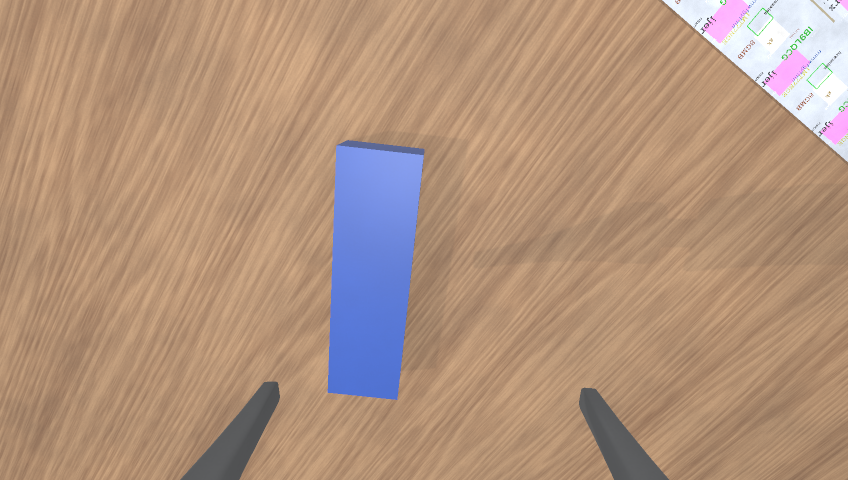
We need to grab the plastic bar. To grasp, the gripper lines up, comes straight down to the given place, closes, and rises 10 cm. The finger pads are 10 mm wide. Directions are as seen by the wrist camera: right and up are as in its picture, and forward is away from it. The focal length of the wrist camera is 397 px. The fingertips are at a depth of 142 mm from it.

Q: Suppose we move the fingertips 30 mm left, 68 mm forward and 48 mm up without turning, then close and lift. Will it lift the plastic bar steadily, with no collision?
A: Yes.

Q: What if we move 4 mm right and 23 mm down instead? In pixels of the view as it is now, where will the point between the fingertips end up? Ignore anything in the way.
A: (438, 458)

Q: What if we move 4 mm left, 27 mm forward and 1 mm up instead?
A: (417, 367)
